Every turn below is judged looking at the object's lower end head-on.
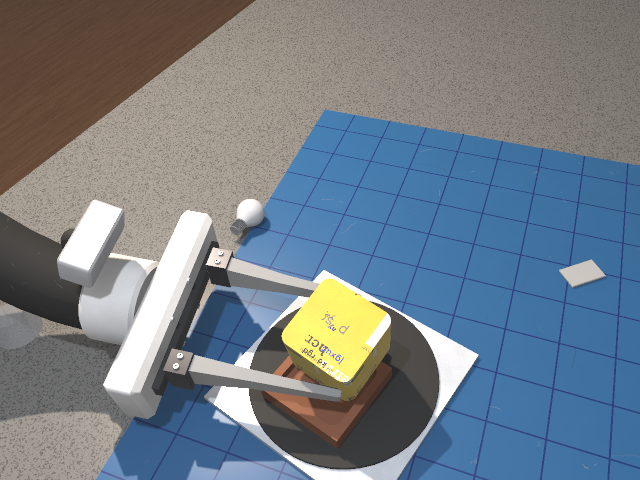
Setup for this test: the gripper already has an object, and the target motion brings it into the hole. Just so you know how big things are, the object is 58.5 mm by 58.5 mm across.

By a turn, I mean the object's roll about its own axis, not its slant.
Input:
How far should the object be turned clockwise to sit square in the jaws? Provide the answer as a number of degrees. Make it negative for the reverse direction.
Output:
+24

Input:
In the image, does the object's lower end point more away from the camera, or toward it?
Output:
away

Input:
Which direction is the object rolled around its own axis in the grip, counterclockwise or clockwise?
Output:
counterclockwise
